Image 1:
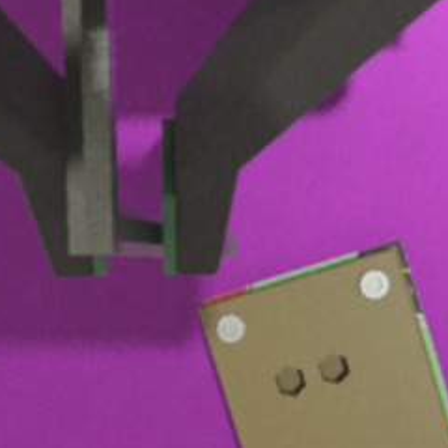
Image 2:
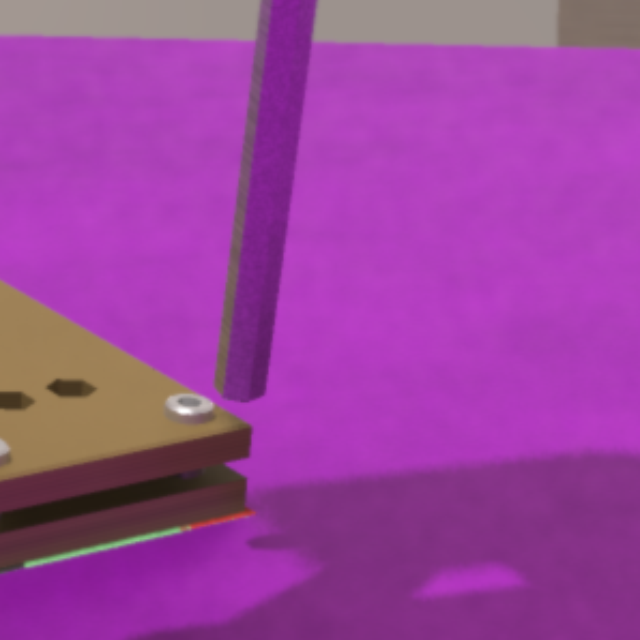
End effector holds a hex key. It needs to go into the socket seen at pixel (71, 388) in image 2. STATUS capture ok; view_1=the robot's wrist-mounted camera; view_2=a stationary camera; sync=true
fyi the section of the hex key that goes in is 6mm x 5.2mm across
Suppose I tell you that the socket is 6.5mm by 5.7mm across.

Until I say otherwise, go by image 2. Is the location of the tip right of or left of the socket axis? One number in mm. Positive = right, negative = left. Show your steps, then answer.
Tip at [238, 393], socket at [71, 388]
Gap along the axis ≈ 9.7 mm
Pushed straight in, it lands at [231, 470]
Its miss has a component of 166.2 px right
Scale that way ≈ 8.43 px/mm
Offset = 166.2 / 8.43 = 19.7 mm
Final answer: +19.7
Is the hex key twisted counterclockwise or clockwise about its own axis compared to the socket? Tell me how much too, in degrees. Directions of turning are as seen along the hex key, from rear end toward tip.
16 deg clockwise
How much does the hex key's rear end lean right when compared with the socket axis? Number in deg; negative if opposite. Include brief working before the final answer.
Tip at [238, 393]
30 mm back along its center line: [270, 146]
If it were straight, that would be at [262, 141]
The difference has a component of 8.3 px right
At about 9.19 px/mm, that's 8.3 / 9.19 = 0.9 mm
Its rear end leans asin(0.9 / 30) = 2° that way, so its tip points left
Final answer: +2
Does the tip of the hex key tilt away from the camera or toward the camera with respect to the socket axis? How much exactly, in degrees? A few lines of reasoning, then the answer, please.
If it were straight, the hex key would be seen about 68° from end-on
It's seen about 65° from end-on
Its rear end leans 68 - 65 = 3° toward the camera, so its tip points away from the camera
Final answer: 3 deg away
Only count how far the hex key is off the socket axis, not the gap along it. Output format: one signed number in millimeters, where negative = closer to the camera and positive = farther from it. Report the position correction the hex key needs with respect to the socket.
21.8
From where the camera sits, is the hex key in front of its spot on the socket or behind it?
in front
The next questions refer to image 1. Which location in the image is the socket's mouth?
[290, 381]
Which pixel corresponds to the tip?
[224, 244]
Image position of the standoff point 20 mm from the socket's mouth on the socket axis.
[276, 399]
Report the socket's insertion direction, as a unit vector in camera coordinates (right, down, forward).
[0.16, -0.14, 0.98]
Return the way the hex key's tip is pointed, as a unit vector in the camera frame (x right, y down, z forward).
[0.17, -0.09, 0.98]
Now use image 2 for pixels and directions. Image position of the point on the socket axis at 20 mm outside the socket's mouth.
[81, 234]
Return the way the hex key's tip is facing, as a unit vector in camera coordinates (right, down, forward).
[-0.05, 0.88, 0.47]
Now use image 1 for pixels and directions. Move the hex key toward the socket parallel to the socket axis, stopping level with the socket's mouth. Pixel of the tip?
[233, 242]
